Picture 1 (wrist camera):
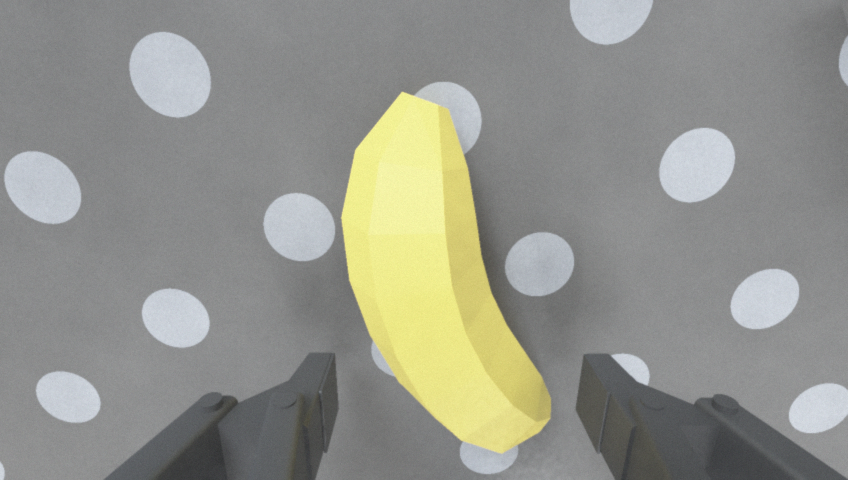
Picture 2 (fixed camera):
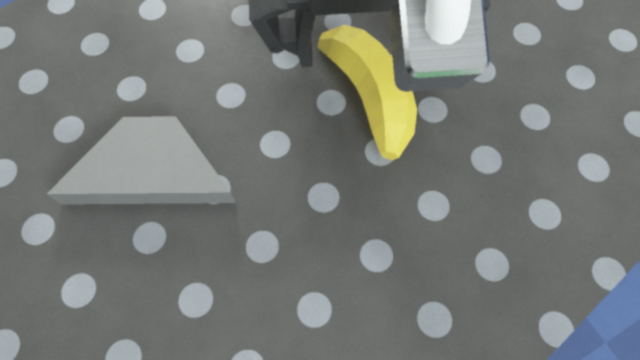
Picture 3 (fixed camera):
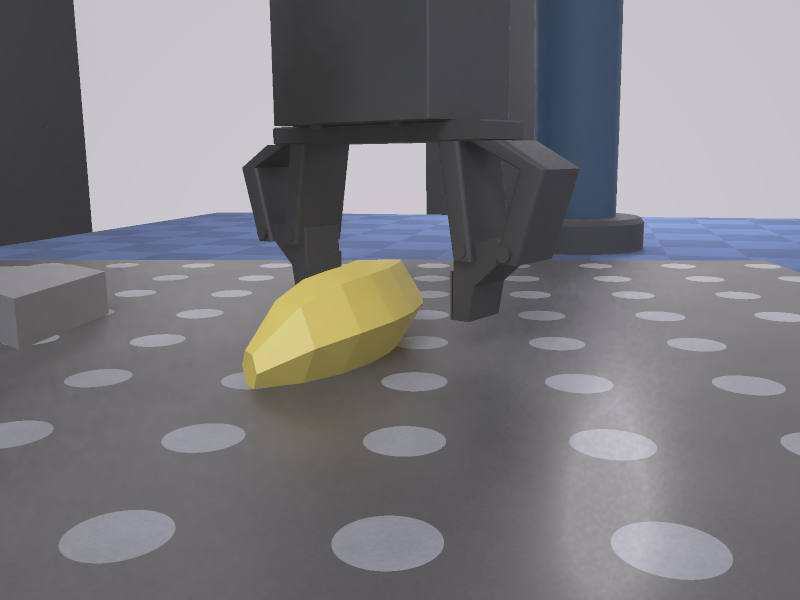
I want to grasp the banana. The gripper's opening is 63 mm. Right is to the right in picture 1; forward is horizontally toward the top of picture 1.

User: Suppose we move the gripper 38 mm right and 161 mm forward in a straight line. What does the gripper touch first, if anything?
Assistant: The banana
